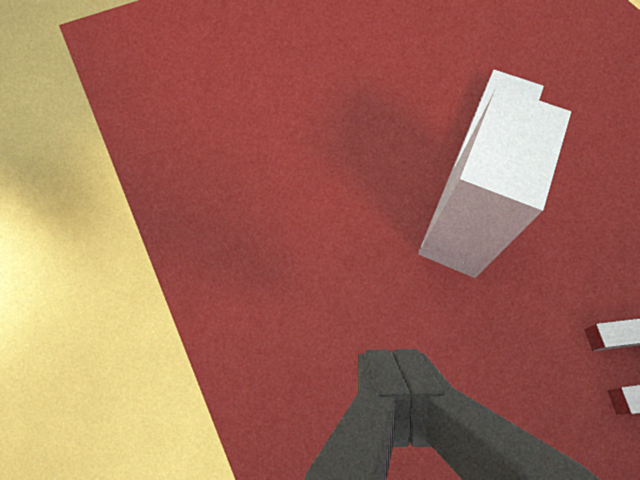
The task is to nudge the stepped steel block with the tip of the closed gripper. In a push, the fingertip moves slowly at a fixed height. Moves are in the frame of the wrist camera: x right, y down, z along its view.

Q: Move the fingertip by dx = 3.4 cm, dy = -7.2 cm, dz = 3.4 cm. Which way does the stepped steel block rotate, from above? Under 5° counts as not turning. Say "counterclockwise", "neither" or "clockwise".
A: clockwise

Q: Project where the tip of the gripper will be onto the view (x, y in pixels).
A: [463, 163]

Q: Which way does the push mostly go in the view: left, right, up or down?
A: up

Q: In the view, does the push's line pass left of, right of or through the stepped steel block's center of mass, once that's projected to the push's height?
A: Left of it
